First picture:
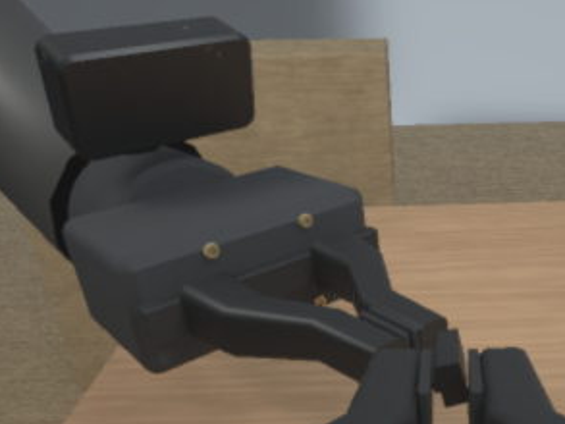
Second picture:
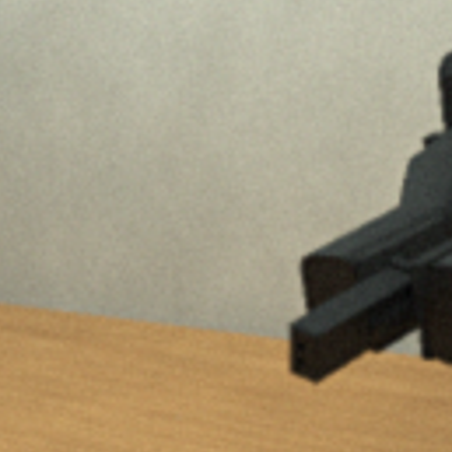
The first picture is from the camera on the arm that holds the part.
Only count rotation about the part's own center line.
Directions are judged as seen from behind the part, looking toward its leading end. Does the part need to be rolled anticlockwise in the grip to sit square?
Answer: No
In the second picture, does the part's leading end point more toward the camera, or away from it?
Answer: Toward
